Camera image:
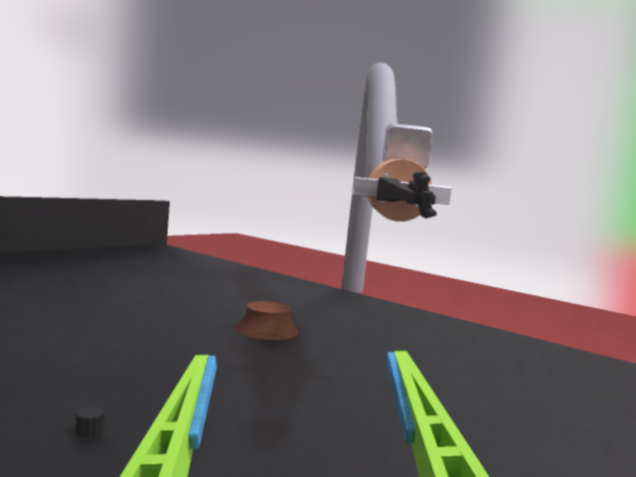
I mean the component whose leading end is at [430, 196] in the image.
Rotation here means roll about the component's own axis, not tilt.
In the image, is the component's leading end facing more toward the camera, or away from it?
toward
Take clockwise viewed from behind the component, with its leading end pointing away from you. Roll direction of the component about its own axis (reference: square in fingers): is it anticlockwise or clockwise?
clockwise
